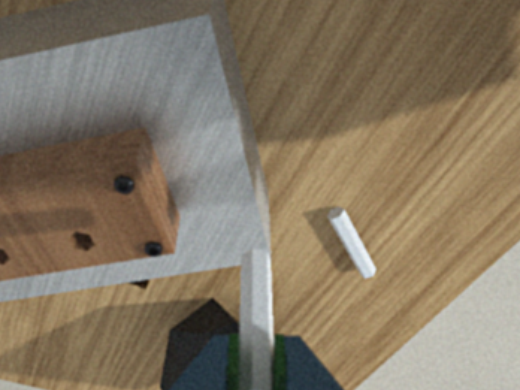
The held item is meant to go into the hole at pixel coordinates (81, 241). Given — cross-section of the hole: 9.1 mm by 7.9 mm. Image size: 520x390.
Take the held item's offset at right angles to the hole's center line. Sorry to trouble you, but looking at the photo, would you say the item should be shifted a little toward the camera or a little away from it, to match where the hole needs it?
away
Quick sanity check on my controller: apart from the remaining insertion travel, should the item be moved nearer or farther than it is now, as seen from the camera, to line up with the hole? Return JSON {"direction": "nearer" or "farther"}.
{"direction": "farther"}
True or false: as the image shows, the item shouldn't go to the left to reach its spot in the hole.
False
